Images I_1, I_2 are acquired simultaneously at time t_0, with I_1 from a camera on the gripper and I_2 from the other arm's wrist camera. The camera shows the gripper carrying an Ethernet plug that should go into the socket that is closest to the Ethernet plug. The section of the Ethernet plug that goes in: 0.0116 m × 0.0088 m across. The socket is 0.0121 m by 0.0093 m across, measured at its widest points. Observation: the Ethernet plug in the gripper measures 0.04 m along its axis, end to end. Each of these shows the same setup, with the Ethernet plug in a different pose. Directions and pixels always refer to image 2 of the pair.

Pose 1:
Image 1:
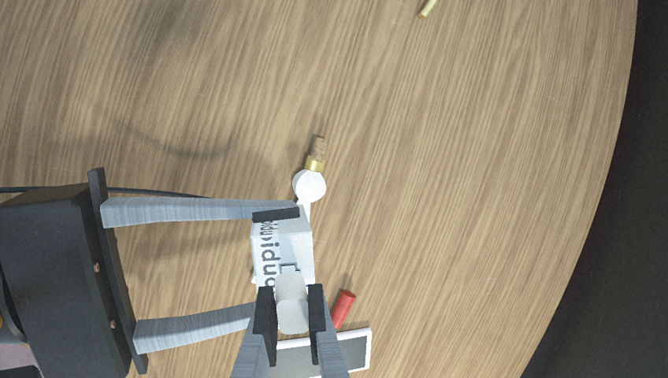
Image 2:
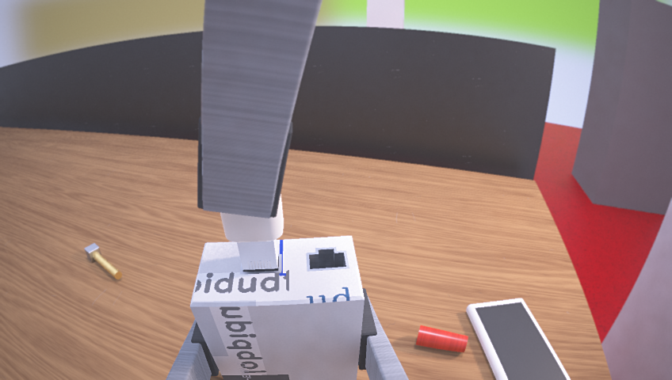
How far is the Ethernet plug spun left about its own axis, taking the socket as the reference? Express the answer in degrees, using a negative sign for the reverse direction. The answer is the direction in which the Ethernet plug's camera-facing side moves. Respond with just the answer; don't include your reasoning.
0

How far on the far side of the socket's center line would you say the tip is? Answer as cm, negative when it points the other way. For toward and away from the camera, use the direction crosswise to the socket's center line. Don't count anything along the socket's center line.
0.00

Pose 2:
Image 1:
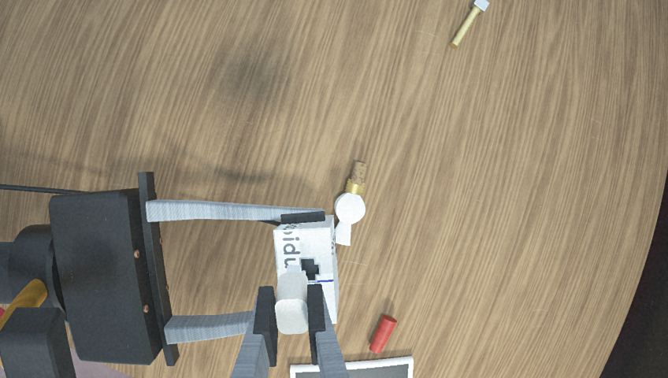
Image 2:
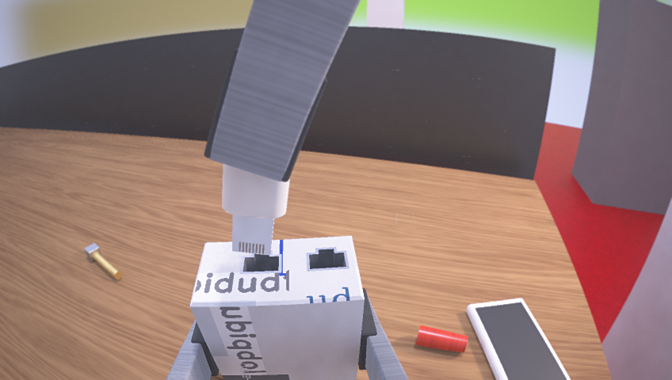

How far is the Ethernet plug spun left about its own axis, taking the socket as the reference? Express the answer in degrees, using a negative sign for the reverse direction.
1

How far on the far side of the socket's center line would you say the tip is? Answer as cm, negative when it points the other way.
-0.52
